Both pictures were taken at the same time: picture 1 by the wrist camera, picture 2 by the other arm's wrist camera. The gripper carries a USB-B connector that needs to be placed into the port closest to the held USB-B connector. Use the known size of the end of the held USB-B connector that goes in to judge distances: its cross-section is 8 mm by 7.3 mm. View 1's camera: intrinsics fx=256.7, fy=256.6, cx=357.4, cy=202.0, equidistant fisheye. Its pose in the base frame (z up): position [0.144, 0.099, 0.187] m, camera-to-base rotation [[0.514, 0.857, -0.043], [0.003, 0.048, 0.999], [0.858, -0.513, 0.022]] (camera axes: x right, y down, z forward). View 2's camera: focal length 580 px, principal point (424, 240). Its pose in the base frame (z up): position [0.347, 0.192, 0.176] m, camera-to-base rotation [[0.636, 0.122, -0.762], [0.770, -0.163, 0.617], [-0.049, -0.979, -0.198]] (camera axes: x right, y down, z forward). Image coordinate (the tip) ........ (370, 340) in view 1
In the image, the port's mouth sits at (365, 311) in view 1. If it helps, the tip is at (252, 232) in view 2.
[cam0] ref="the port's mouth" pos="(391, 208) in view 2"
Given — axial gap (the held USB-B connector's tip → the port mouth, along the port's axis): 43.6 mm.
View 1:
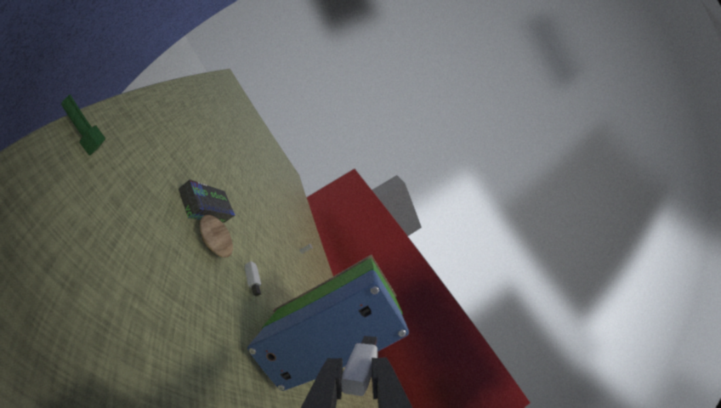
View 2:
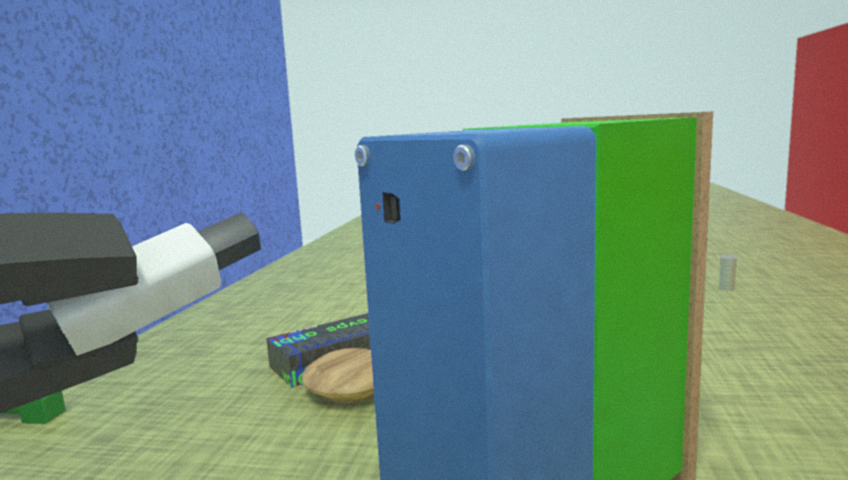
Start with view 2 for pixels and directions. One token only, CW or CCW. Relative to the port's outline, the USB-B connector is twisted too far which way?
CW
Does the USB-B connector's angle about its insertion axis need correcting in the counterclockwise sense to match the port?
Yes.
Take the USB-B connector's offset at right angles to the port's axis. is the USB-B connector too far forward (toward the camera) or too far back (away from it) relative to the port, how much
too far forward, 3 mm
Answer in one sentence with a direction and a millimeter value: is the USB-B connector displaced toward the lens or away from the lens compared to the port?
It is displaced 3 mm toward the lens.
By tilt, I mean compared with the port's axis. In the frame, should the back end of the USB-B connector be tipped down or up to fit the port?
up
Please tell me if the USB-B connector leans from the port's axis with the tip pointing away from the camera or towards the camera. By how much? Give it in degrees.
3° towards
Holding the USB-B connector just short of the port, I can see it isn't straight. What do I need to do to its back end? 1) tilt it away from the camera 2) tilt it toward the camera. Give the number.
2
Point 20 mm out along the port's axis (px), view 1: (366, 321)
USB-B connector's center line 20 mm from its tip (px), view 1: (363, 360)
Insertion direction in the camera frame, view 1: [0.00, 0.05, 1.00]
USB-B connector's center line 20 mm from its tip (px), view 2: (171, 270)
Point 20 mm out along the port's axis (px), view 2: (331, 218)
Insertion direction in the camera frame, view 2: [0.77, -0.16, 0.62]
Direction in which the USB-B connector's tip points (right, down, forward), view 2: [0.73, -0.43, 0.53]
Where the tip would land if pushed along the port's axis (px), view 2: (398, 208)
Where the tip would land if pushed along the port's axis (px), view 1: (368, 315)
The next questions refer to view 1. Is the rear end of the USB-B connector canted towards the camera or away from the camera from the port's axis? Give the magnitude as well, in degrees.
7° away
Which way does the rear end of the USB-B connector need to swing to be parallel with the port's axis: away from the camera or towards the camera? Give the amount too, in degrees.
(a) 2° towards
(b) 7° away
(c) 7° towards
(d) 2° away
c
